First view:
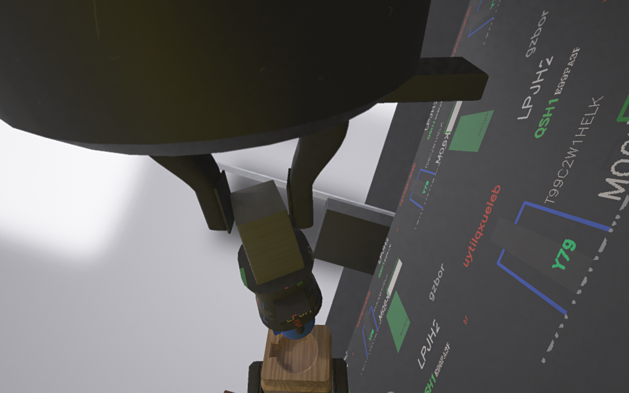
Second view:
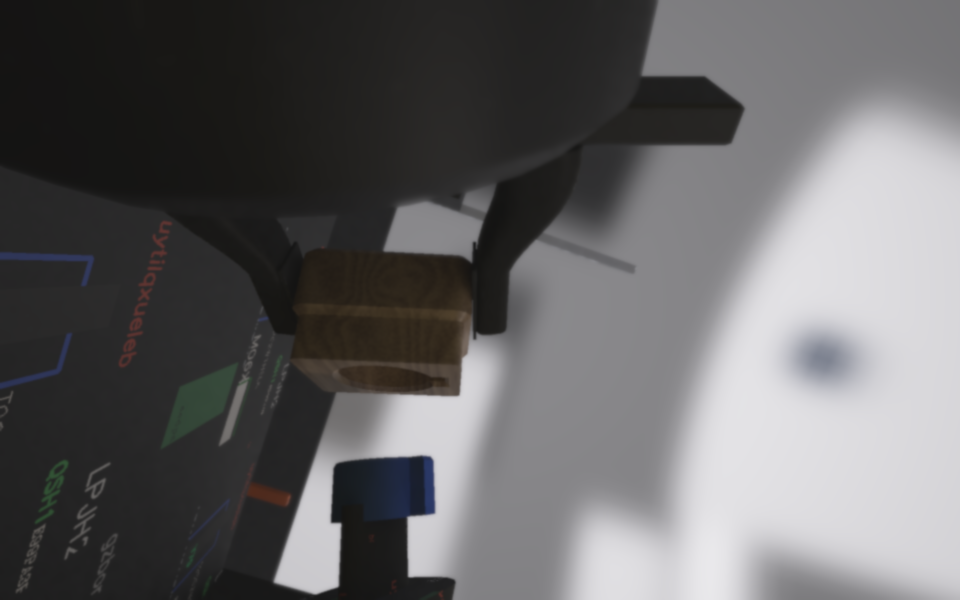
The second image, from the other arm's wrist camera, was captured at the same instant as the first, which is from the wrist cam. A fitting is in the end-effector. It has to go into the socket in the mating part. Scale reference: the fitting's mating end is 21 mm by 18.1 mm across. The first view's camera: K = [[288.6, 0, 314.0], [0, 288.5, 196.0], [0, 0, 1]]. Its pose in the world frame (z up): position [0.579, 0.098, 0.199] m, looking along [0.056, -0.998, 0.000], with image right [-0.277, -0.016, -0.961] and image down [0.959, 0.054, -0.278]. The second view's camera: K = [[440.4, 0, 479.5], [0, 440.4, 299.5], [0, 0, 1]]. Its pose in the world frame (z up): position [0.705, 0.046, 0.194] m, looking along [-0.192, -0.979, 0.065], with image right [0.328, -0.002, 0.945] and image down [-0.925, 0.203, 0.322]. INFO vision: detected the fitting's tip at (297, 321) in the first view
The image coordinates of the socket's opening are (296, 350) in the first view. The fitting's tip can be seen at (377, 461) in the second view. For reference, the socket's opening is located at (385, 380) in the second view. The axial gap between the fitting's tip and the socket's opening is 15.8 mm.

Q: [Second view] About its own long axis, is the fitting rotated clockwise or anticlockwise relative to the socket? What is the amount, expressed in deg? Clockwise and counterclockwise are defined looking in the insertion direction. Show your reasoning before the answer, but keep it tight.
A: Across its tip, its midline runs from (337, 466) to (420, 456)
Matched to the socket, that would run from (330, 465) to (424, 457)
So it's rolled about 22° anticlockwise
Answer: Anticlockwise, 22°
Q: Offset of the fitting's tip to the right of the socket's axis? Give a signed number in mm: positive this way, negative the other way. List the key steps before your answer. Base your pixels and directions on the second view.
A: Tip at (377, 461), socket at (385, 380)
Gap along the axis ≈ 15.8 mm
Pushed straight in, it lands at (386, 387)
Its miss has a component of 2.3 px to the right
Scale that way ≈ 4.6 px/mm
Offset = 2.3 / 4.6 = 0.5 mm
Answer: 0.5
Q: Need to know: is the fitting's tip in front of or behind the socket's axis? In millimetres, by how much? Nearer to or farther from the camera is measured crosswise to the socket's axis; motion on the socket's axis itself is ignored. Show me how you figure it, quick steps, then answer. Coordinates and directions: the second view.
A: The second view: tip at (377, 461), socket at (385, 380)
The first view: tip at (297, 321), socket at (296, 350)
Let g be the gap along the axis, d the offset away from the second view's camera, and s the offset to the right in the second view
s ≈ 0.5 mm
In the second view it looks 17.0 mm out along the axis: 0.97 g + 0.25 d = 17.0
In the first view it looks 12.0 mm out along the axis: 0.38 g + 0.85 d + 0.37 s = 12.0
Solving: g = 15.8 mm, d = 6.9 mm
Answer: Behind, 6.9 mm
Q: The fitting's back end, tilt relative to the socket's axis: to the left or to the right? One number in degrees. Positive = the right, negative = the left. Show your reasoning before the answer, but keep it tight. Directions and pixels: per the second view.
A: Tip at (377, 461)
20 mm back along its center line: (376, 570)
If it were straight, that would be at (365, 570)
The difference has a component of 11.2 px to the right
At about 5.26 px/mm, that's 11.2 / 5.26 = 2.1 mm
Its back end leans asin(2.1 / 20) = 6° that way, so its tip points to the left
Answer: 6
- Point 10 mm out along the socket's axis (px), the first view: (295, 341)
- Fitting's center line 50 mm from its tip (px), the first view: (274, 255)
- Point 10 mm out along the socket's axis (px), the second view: (379, 428)
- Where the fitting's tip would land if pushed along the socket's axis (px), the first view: (299, 336)
